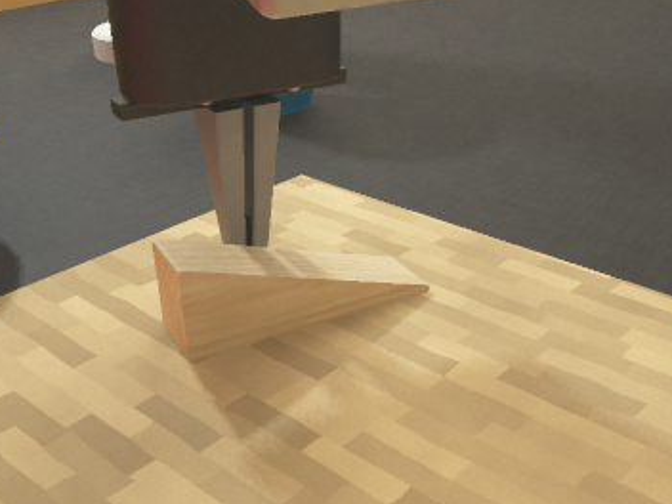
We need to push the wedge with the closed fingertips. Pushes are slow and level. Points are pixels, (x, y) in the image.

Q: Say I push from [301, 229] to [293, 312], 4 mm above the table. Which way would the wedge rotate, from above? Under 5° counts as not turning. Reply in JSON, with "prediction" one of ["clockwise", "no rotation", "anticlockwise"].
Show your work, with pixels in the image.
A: In the image, it goes mostly down.
The center of mass is at [264, 289]. Projected to the push's height, it's at [265, 306].
The push's line passes right of the center of mass.
Pushing down, right of the center of mass, turns it clockwise.
Answer: {"prediction": "clockwise"}
